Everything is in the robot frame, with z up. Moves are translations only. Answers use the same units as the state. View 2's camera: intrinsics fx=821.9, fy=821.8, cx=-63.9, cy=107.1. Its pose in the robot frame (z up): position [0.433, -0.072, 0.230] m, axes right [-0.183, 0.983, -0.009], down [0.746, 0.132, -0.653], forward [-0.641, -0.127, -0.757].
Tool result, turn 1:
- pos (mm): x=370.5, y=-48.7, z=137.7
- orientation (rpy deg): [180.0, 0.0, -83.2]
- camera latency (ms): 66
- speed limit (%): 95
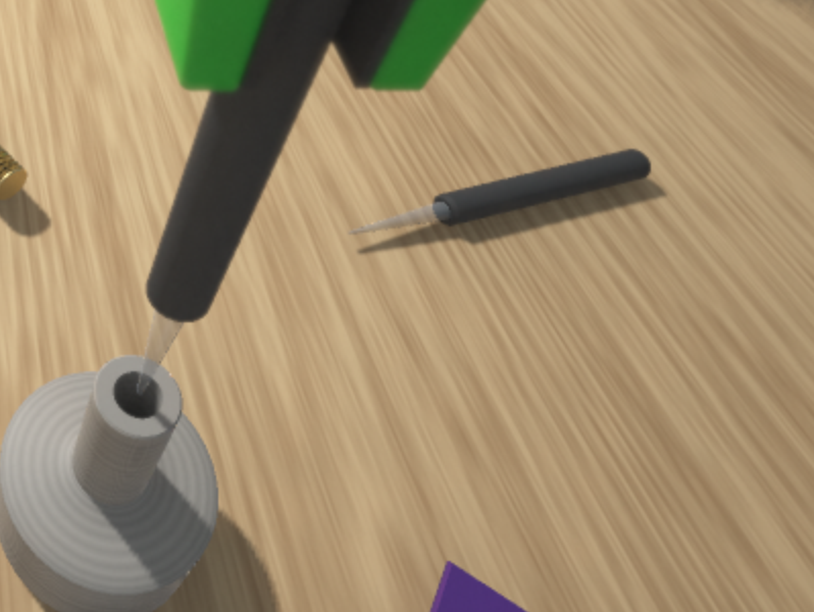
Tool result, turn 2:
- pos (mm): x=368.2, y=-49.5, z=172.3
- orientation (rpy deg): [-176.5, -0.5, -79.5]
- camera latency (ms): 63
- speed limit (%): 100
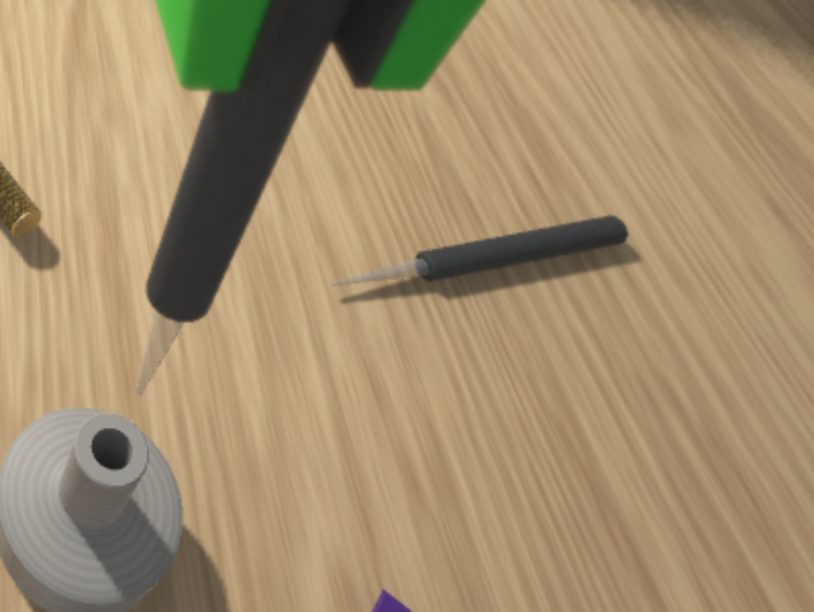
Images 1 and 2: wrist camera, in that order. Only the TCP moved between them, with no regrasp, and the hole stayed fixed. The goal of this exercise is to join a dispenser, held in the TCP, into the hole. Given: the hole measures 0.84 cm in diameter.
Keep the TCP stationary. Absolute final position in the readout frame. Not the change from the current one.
x=368.2, y=-49.5, z=172.3
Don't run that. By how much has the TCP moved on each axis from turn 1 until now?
x=-2.3, y=-0.8, z=34.6
